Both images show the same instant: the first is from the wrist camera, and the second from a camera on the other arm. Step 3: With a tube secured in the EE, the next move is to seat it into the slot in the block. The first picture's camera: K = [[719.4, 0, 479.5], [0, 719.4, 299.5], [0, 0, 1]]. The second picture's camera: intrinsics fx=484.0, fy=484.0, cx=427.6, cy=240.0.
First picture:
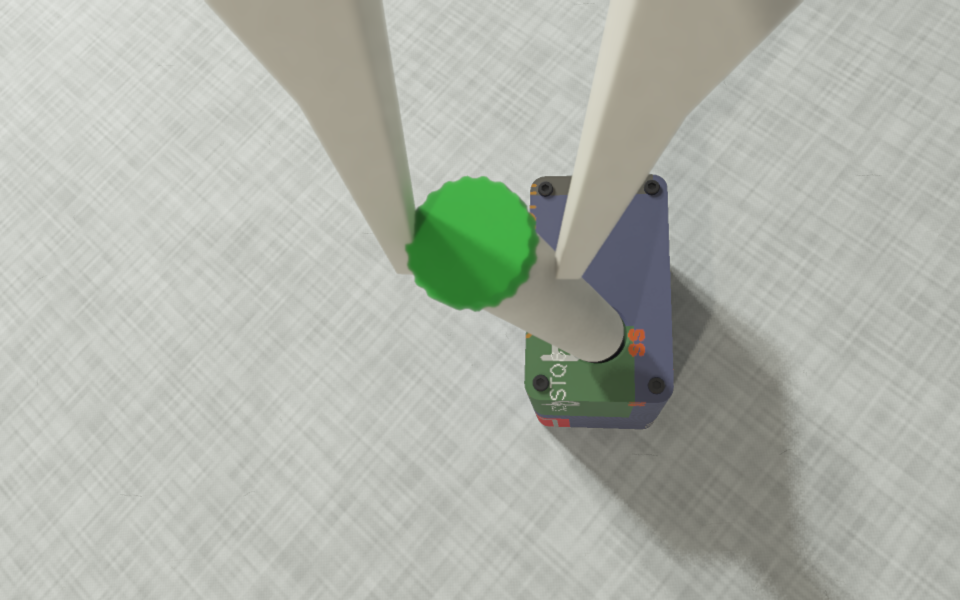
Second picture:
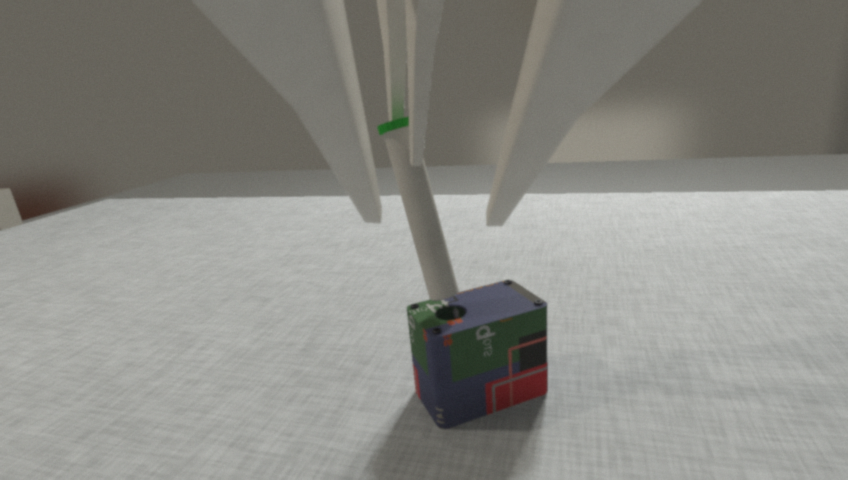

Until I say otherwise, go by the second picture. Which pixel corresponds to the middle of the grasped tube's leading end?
(444, 295)
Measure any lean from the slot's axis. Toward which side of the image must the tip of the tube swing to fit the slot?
Left
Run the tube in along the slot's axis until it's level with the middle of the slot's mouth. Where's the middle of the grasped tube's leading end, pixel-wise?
(445, 312)
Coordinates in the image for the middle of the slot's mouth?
(450, 312)
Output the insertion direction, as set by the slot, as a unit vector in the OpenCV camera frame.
[0.08, 0.94, 0.33]
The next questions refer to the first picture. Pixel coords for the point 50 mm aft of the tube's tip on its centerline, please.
(553, 302)
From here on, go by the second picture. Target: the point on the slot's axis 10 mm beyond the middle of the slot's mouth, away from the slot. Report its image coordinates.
(449, 297)
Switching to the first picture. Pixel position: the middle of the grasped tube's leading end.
(593, 331)
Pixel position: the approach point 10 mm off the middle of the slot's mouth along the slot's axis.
(597, 325)
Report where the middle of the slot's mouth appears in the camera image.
(596, 333)
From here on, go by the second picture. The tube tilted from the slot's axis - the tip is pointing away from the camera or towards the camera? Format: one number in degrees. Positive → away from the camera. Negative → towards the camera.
-9.3
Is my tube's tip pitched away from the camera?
No.
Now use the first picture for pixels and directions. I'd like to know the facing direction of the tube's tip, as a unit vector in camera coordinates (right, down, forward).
[0.35, 0.19, 0.92]
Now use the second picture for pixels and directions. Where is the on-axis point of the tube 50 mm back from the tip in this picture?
(423, 219)
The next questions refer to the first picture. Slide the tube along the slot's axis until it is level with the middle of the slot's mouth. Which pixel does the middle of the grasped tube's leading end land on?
(593, 340)
